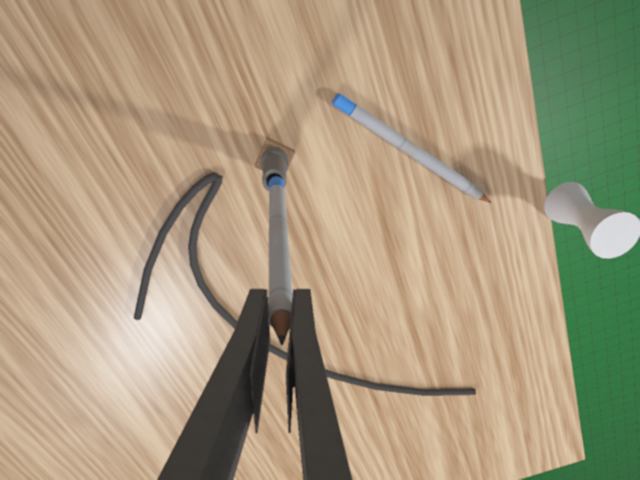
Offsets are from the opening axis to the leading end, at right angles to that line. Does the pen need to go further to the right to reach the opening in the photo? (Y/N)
N
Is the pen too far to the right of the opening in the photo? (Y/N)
Y
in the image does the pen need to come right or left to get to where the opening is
left
